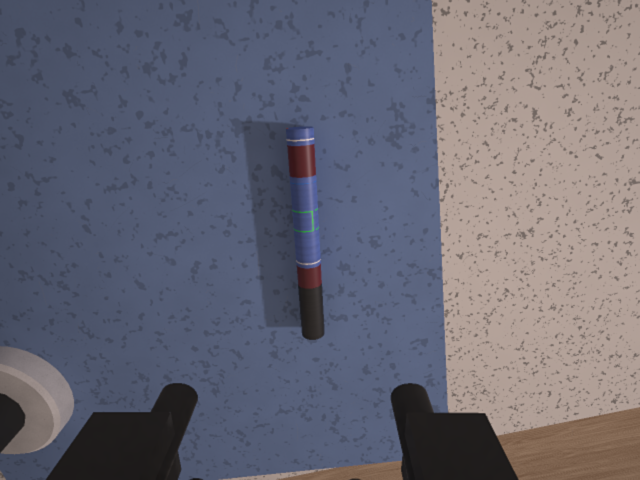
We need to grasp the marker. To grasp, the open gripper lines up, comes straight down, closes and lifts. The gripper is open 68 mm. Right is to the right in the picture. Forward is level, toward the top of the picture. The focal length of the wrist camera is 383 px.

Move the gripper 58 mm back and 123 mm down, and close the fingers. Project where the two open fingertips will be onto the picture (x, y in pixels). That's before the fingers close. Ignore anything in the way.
[260, 331] and [356, 331]

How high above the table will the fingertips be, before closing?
7 mm

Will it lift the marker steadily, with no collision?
Yes.
